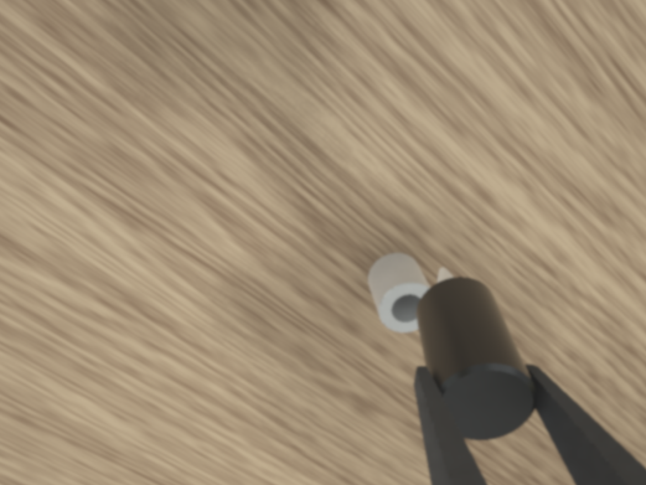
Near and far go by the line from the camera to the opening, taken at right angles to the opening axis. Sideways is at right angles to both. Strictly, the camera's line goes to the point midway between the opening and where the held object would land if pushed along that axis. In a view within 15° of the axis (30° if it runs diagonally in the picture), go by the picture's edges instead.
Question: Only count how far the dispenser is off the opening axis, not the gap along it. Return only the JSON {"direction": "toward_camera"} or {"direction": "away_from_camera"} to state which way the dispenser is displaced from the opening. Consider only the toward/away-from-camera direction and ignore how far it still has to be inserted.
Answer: {"direction": "toward_camera"}
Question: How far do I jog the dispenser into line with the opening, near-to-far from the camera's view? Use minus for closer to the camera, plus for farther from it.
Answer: +26.1 mm
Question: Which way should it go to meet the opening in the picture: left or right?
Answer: Left
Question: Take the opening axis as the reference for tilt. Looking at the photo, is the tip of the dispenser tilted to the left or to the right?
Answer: To the right.
